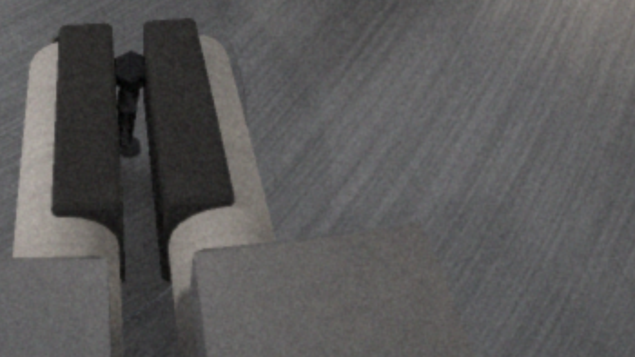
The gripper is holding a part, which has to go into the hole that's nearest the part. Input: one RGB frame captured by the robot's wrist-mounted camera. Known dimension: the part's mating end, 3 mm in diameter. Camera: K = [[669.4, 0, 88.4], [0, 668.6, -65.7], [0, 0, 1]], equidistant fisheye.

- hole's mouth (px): (129, 145)
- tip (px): (123, 139)
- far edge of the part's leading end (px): (123, 131)
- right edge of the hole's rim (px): (141, 146)
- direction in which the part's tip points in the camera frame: [-0.01, 0.67, 0.74]
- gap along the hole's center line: 8.7 mm
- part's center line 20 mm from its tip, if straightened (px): (122, 92)
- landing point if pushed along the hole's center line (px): (123, 155)
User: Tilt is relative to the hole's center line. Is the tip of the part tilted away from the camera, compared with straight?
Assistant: No
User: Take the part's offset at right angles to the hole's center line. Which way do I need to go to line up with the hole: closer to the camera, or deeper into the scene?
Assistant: Deeper into the scene.
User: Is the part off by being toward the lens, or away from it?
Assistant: Toward the lens, 1.7 mm.
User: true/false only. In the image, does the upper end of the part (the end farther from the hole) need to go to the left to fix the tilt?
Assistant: true
